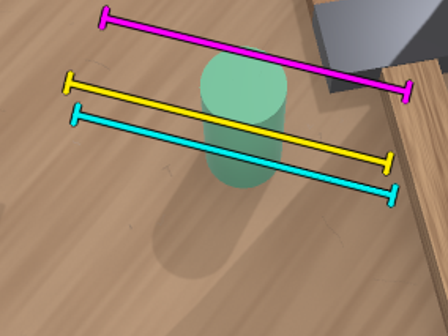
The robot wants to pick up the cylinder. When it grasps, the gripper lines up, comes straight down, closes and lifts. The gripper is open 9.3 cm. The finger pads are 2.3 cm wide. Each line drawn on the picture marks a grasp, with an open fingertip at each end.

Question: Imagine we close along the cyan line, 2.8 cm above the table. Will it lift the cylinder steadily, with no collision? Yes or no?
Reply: Yes
